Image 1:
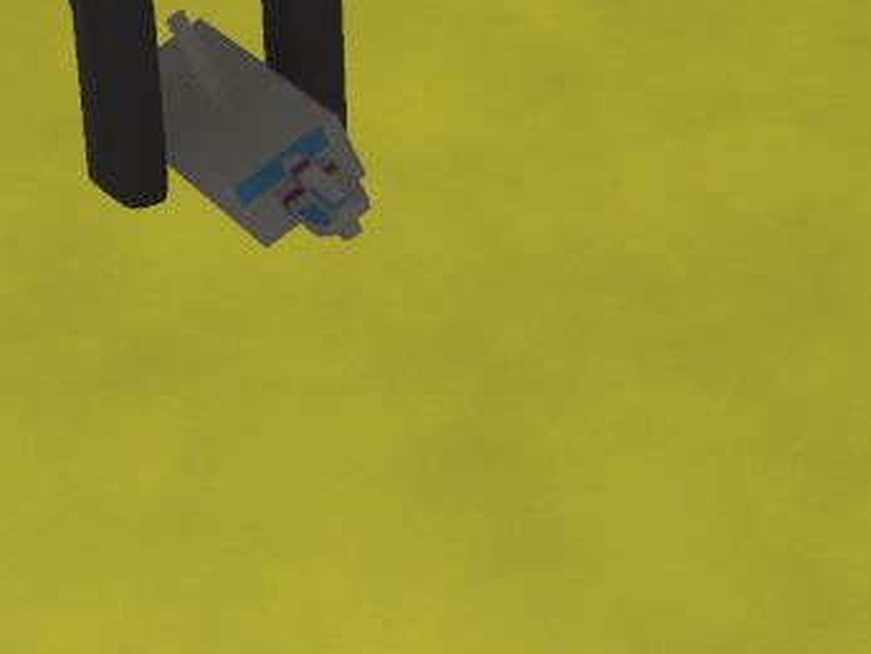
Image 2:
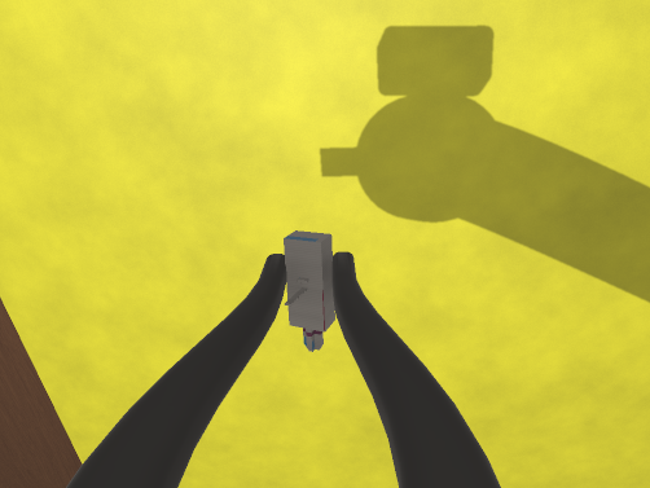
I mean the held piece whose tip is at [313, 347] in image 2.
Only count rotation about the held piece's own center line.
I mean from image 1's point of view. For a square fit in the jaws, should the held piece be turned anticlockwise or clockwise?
clockwise
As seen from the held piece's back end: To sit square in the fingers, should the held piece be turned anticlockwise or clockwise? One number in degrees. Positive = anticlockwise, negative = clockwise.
23
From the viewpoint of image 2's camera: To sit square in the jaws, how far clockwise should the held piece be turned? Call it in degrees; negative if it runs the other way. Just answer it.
-23
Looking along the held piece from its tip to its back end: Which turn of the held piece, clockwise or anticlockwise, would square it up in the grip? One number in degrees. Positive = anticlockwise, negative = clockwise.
-23
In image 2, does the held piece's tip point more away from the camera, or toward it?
away
